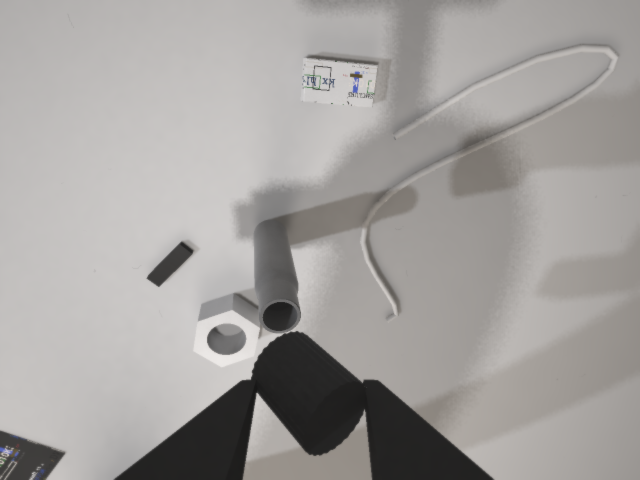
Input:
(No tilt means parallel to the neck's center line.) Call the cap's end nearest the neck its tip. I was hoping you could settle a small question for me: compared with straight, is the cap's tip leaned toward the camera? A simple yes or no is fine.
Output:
Yes
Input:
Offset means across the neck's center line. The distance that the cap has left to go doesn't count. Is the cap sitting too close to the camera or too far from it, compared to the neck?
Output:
Too close
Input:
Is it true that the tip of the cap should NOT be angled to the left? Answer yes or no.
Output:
yes
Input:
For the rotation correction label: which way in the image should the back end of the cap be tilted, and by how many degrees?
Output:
Left, 29°
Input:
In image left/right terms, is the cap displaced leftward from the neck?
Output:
Yes
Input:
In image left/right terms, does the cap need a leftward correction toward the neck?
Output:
No
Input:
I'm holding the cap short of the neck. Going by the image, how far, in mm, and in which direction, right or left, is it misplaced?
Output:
1 mm, left
